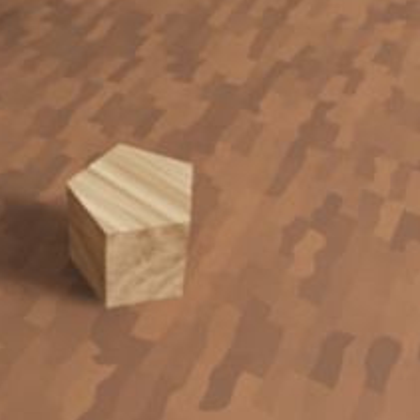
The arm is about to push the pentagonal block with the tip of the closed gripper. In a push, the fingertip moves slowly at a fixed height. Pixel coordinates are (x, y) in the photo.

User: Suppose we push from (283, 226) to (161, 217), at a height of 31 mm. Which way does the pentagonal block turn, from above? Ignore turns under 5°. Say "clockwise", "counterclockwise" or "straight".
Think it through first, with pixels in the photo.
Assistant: In the photo, it goes mostly left.
The center of mass is at (133, 226). Projected to the push's height, it's at (134, 212).
The push's line passes through the center of mass.
Pushing left, through the center of mass, slides it with almost no turn.
Answer: straight
